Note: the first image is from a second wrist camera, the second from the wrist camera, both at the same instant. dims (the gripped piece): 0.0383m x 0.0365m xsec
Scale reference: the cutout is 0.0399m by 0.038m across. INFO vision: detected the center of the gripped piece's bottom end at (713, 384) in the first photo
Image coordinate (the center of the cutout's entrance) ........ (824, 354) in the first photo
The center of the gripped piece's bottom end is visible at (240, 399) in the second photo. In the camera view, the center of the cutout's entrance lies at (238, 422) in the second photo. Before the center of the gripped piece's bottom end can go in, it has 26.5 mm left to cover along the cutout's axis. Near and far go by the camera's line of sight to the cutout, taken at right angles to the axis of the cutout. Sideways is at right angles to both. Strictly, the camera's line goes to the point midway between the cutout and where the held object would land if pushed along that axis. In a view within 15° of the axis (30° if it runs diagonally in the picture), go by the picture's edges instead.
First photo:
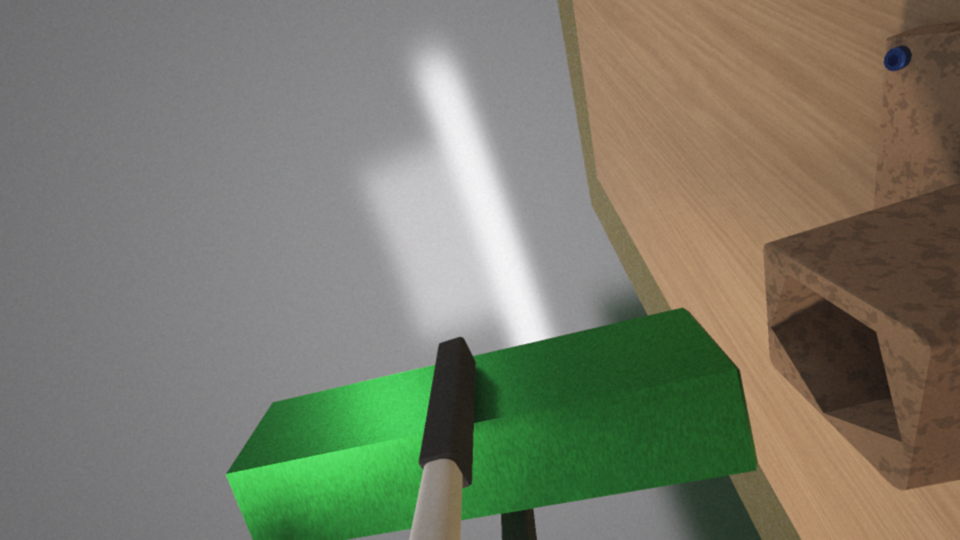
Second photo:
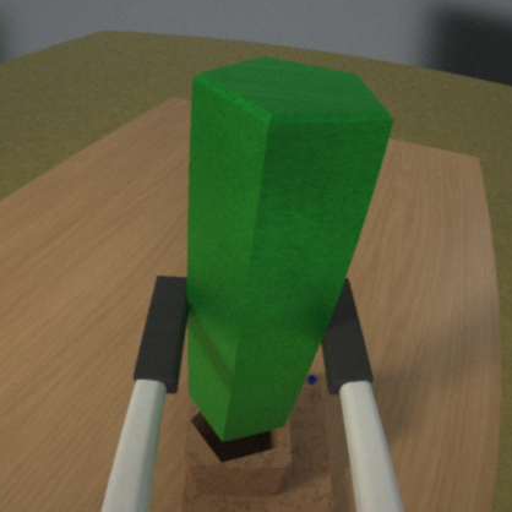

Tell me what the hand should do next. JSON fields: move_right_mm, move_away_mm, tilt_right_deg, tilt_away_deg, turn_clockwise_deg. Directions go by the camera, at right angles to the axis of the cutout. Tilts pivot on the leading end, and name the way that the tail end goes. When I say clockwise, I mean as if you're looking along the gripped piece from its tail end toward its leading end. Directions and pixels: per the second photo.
{"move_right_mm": -0.9, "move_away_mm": 1.0, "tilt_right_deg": -5, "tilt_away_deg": 0, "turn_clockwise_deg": 0}
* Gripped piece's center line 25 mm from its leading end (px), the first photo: (613, 404)
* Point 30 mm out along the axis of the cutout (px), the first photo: (697, 387)
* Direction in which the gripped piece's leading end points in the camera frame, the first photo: [0.96, -0.25, -0.14]
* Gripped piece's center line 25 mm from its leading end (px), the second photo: (247, 368)
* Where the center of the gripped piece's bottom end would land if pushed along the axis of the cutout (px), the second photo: (240, 424)
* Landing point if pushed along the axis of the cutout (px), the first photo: (827, 354)
